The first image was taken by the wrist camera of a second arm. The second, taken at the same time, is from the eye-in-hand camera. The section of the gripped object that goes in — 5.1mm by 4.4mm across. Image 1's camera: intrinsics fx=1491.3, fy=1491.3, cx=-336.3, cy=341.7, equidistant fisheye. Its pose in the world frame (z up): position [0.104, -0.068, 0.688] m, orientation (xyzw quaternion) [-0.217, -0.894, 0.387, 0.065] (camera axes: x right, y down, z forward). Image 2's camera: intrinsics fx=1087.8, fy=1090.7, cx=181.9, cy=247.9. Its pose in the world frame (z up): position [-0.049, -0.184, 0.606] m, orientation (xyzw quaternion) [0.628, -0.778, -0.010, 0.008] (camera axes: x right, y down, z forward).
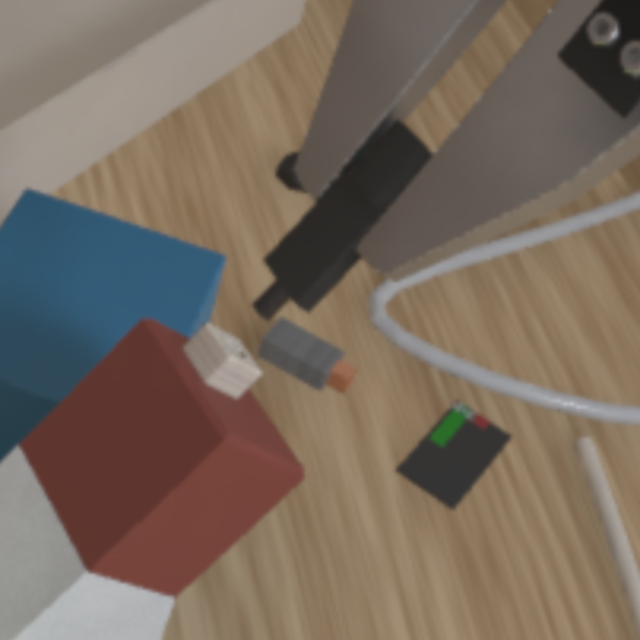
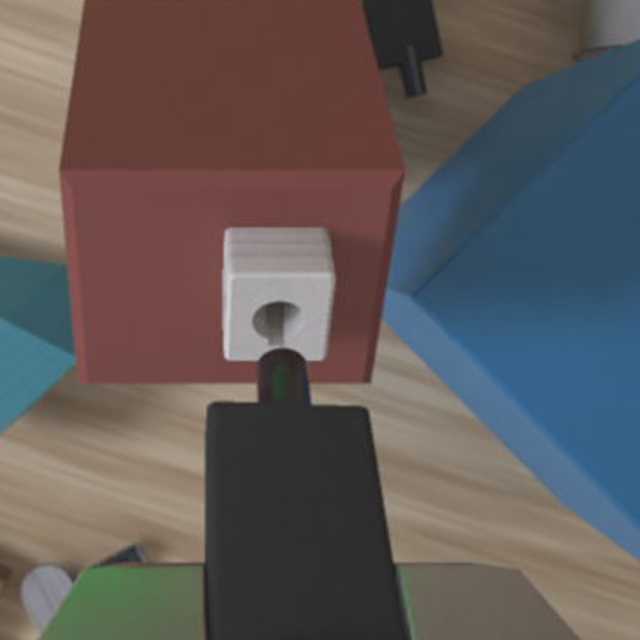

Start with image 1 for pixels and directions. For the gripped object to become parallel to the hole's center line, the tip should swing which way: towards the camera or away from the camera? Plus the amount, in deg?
towards, 2°

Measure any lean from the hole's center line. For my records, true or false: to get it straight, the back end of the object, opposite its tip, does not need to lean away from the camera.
False

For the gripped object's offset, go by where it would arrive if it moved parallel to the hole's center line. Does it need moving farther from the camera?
Yes.

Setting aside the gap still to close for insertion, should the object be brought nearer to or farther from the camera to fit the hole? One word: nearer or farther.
farther

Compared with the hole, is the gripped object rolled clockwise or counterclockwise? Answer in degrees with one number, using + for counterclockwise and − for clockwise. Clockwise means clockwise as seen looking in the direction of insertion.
-2
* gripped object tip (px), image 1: [260, 312]
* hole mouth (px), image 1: [235, 347]
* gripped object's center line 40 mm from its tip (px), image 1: [413, 149]
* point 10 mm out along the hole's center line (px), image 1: [273, 308]
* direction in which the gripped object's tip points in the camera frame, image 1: [-0.54, 0.69, 0.48]
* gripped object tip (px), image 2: [281, 365]
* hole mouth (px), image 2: [278, 320]
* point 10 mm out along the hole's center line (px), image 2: [286, 402]
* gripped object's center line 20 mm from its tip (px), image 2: [297, 566]
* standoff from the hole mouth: 8.3 mm
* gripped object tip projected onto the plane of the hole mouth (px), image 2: [275, 299]
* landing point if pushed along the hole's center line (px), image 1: [228, 345]
